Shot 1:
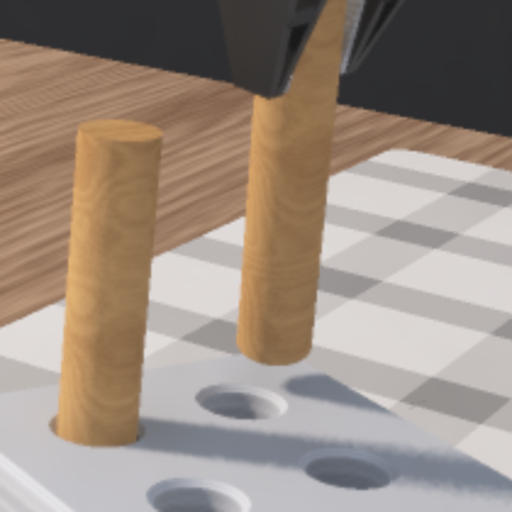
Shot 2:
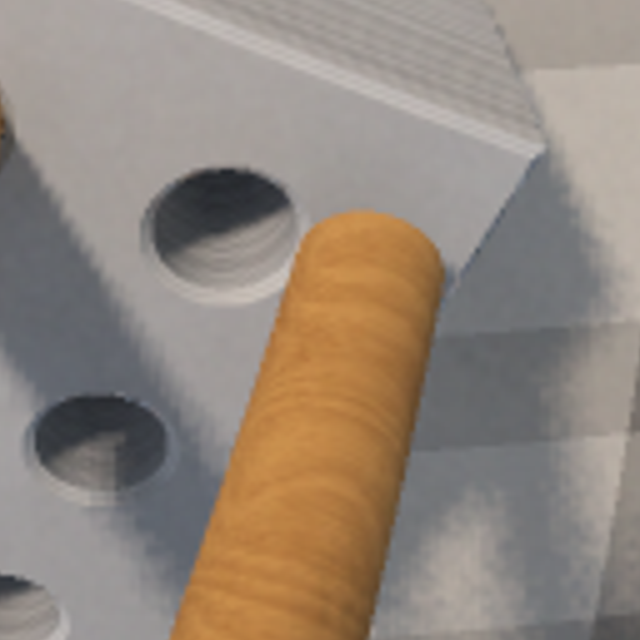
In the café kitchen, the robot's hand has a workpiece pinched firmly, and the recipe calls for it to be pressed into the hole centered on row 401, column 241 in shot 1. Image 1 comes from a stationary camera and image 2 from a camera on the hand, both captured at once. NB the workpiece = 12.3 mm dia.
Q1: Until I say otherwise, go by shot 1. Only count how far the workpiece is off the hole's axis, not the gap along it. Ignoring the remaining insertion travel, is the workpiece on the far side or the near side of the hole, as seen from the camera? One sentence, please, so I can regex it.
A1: It is on the far side.

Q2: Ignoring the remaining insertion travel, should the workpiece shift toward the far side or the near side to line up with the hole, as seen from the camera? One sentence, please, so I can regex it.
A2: It should shift toward the near side.

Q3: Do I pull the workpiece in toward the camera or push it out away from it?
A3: Pull it in toward the camera, 10.7 mm.

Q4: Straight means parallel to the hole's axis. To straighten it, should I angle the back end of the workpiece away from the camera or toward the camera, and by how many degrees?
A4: Away from the camera, 17 degrees

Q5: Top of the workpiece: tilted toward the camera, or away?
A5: Toward

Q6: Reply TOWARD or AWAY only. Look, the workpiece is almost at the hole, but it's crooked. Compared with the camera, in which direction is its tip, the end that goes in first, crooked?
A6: AWAY

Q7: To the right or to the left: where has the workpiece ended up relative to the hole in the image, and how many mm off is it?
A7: To the right, 4.2 mm

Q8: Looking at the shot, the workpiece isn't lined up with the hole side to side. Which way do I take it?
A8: Left

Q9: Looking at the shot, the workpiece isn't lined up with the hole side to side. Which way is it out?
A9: Right
